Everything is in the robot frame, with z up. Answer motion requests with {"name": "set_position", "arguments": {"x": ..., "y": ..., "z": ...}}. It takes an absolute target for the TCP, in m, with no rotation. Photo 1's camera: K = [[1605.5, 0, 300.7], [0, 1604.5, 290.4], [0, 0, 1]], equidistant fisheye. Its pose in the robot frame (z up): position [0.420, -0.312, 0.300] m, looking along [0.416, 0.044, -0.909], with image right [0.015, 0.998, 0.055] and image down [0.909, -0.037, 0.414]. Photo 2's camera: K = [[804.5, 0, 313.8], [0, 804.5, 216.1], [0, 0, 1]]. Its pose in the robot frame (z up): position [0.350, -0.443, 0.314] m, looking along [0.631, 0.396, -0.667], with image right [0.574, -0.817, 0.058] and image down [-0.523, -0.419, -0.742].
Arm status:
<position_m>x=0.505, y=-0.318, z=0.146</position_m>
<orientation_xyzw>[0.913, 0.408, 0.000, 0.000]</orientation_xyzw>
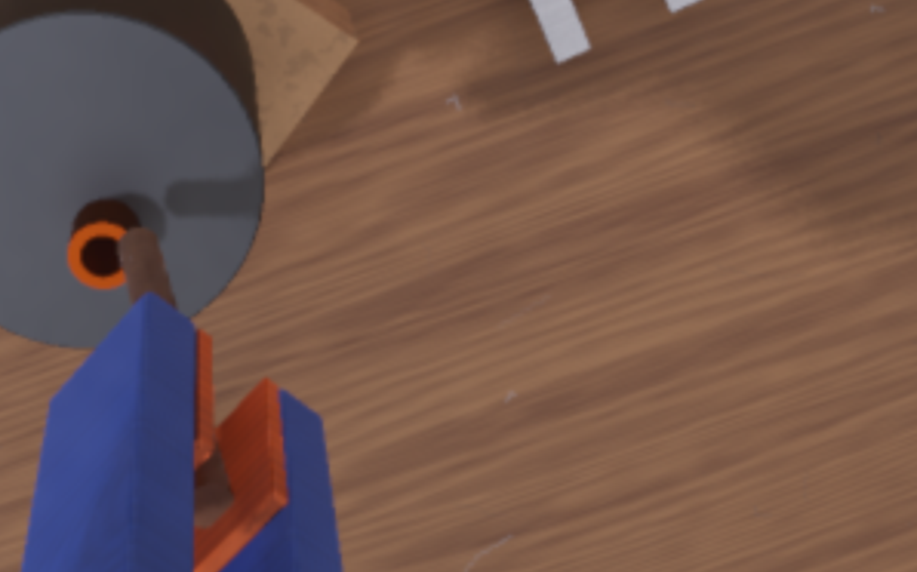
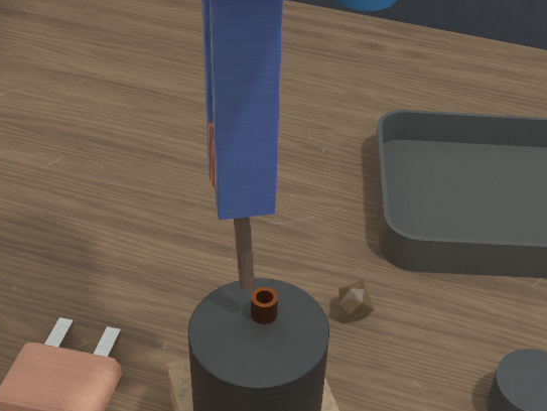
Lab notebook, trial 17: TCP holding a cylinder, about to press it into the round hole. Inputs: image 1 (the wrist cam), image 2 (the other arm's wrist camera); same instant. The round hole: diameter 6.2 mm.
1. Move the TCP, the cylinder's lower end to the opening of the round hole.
{"name": "set_position", "arguments": {"x": 0.508, "y": -0.323, "z": 0.141}}
